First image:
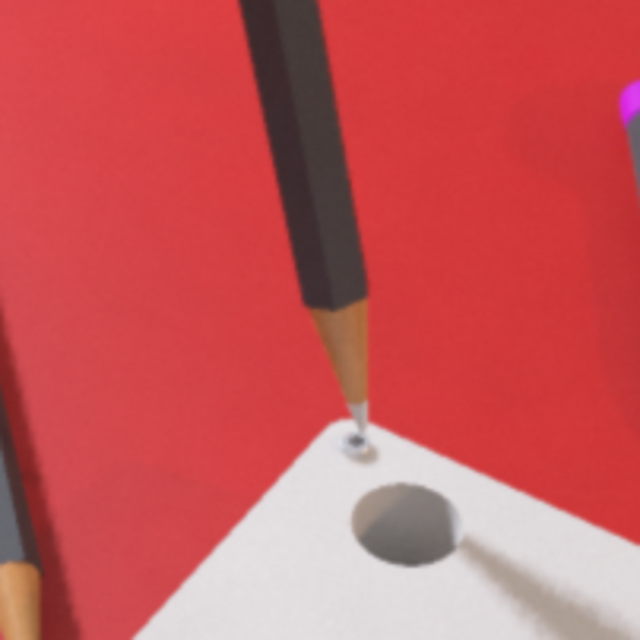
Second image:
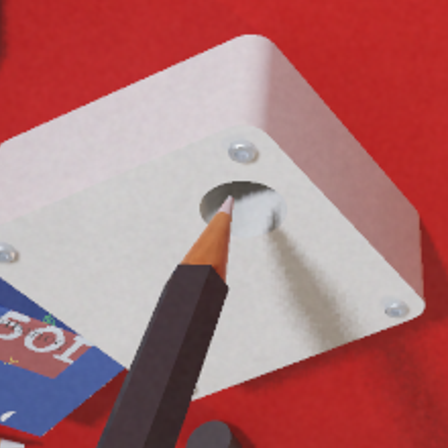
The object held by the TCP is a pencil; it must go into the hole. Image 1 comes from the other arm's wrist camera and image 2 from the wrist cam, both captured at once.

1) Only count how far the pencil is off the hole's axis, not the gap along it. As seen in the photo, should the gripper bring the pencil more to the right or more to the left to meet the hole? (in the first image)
It should bring it more to the right.

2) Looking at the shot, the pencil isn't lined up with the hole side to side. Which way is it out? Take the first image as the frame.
Left

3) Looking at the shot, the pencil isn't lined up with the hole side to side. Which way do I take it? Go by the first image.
Right

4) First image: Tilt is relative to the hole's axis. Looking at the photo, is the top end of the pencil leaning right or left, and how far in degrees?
Left, 13.7°

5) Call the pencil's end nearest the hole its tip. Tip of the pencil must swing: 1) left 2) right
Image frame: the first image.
1

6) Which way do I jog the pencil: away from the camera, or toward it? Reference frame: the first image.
toward

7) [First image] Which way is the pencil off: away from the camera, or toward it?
away

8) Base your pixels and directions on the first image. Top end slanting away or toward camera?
away

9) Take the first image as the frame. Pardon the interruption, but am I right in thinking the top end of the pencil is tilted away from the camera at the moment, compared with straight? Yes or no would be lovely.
Yes

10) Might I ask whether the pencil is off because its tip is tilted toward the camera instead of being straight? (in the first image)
Yes
